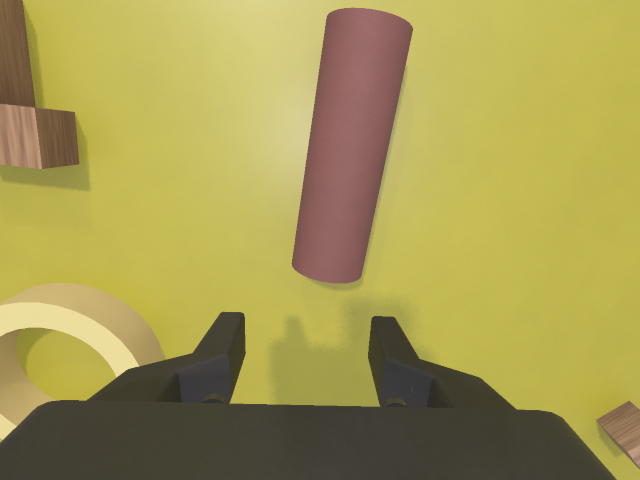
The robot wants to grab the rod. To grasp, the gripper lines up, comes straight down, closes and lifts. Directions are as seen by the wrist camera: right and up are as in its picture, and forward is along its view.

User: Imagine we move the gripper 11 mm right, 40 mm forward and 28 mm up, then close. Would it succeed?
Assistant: No

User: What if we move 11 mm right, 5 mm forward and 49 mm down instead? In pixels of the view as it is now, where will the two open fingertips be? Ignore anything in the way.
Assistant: (279, 466) and (397, 468)

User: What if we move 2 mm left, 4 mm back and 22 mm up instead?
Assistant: (237, 272) and (365, 276)

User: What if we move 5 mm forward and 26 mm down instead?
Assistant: (248, 402) and (367, 405)

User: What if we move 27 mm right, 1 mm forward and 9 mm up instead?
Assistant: (324, 308) and (447, 312)

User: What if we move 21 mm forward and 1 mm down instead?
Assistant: (256, 323) and (361, 326)

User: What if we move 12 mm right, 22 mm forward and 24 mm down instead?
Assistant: (287, 378) and (391, 381)

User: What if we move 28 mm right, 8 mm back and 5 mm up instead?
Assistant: (327, 325) and (459, 329)
